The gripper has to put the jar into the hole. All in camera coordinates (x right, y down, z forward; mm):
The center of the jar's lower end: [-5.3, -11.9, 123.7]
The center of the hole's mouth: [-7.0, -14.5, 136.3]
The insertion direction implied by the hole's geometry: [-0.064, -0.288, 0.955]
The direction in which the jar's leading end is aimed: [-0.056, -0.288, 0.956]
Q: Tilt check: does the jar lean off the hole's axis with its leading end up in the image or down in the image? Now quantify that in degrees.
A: 0°
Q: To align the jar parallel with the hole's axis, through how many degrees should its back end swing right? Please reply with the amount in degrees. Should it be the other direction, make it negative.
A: 0
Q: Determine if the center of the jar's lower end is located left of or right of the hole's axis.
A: right
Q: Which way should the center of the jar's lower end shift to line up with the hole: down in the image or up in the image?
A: down
